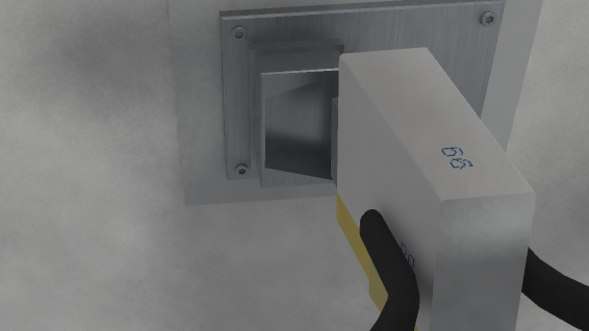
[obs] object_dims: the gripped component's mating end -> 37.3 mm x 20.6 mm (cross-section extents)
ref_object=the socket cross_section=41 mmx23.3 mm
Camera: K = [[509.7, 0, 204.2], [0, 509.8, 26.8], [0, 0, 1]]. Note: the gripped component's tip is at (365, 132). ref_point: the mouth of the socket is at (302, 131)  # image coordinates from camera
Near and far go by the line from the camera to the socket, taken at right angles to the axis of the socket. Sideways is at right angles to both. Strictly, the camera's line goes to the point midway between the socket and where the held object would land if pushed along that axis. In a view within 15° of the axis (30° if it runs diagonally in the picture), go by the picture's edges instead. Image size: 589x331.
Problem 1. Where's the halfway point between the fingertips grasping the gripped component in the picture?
(421, 215)
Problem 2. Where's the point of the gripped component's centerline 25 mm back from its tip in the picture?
(401, 185)
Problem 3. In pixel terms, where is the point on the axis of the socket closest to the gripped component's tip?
(311, 157)
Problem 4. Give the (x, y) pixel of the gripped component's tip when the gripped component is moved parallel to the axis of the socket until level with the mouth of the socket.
(352, 108)
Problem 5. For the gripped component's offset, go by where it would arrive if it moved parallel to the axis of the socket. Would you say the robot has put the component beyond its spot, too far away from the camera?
No
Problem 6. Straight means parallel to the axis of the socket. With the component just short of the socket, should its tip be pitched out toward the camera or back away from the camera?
Out toward the camera
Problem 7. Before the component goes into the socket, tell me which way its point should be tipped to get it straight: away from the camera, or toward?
Toward
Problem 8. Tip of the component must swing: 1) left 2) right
2
